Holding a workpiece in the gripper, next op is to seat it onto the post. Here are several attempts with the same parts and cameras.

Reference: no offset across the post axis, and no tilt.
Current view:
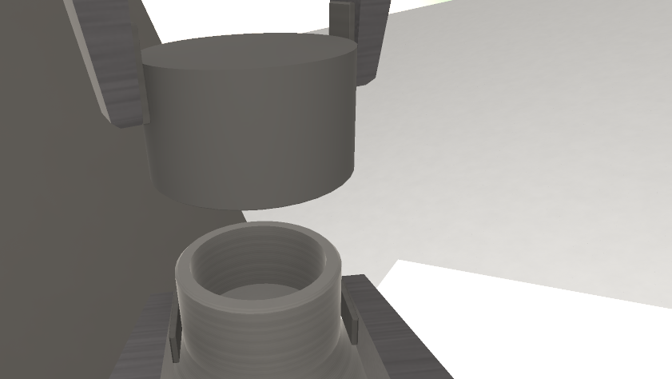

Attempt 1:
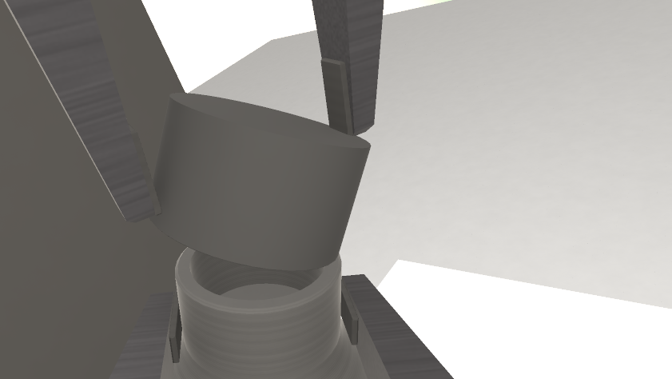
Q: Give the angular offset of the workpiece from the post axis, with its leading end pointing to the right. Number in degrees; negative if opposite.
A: -17.0
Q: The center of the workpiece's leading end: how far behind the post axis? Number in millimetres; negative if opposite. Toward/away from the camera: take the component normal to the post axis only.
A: -1
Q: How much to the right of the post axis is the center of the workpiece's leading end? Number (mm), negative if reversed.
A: -3
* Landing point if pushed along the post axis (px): [246, 262]

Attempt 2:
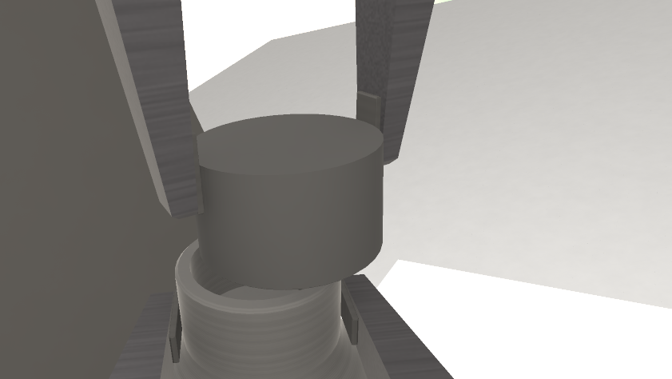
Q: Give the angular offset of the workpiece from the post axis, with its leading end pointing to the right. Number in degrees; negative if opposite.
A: 1.8
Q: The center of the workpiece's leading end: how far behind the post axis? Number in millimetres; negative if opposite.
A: 5
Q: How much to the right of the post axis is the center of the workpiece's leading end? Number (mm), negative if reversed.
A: 8
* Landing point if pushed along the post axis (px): [290, 247]

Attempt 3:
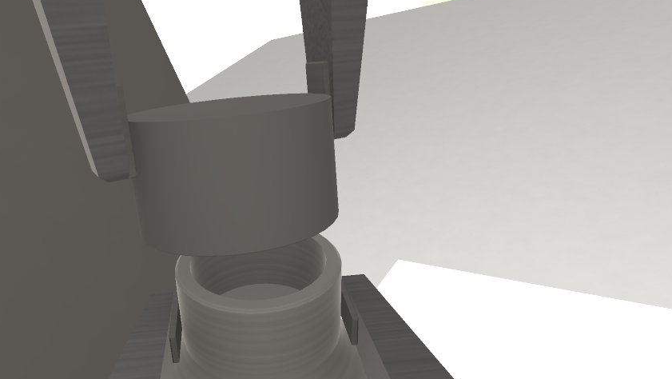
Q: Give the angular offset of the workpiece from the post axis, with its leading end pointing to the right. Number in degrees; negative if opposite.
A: 2.5
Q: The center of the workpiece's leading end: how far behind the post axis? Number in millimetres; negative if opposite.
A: -2
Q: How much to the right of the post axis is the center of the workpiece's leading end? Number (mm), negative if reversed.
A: -4
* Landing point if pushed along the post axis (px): [243, 263]

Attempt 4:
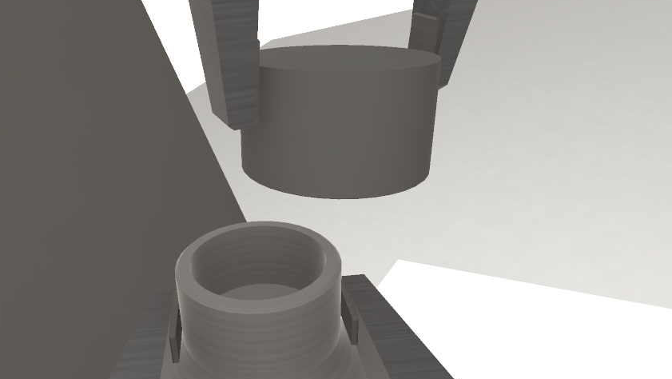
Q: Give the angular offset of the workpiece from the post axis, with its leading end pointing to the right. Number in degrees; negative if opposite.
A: -1.6
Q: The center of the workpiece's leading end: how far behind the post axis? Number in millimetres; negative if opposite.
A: 11
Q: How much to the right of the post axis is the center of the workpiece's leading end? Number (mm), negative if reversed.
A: 19
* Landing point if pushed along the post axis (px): [332, 234]
